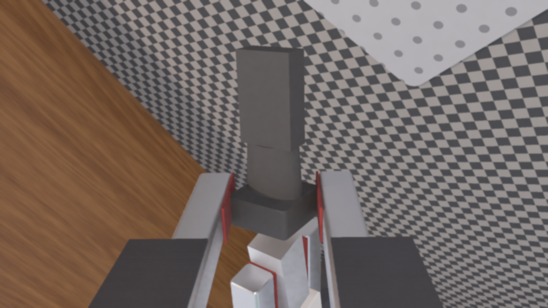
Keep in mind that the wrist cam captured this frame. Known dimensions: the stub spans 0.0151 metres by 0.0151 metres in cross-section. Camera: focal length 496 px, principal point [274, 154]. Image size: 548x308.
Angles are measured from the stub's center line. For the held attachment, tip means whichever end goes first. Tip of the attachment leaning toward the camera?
Yes

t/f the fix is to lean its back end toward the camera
true

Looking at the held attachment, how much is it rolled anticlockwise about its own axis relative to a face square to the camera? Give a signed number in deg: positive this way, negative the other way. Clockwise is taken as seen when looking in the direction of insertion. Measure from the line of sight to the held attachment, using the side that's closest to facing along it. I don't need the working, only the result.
-34

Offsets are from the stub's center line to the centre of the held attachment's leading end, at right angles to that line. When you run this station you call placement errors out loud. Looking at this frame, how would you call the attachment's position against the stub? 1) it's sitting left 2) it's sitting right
2

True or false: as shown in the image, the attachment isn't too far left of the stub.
True

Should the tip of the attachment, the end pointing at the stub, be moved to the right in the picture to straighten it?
Yes

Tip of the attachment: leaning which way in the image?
Left

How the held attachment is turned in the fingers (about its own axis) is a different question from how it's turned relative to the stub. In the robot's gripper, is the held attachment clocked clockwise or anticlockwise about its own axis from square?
clockwise
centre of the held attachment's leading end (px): [275, 218]
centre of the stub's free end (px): [274, 239]
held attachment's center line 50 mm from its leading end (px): [270, 84]
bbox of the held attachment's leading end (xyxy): [228, 198, 320, 242]
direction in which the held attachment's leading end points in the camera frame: [0.03, 0.94, 0.35]

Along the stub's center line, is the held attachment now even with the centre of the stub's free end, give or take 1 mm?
no
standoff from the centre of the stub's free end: 11 mm
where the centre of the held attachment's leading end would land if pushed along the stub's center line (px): [278, 239]
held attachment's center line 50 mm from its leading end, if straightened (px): [255, 103]
